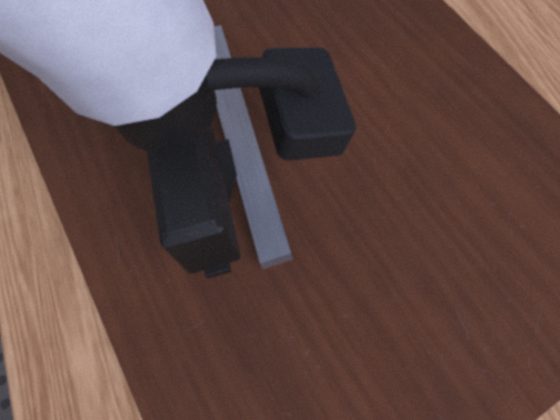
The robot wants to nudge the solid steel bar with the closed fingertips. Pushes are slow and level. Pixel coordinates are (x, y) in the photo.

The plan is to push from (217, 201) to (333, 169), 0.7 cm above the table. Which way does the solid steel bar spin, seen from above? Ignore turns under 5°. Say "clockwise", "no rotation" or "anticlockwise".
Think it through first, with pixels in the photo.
In the photo, it goes mostly right.
The center of mass is at (239, 133).
The push's line passes below the center of mass.
Pushing right, below the center of mass, turns it counterclockwise.
Answer: anticlockwise
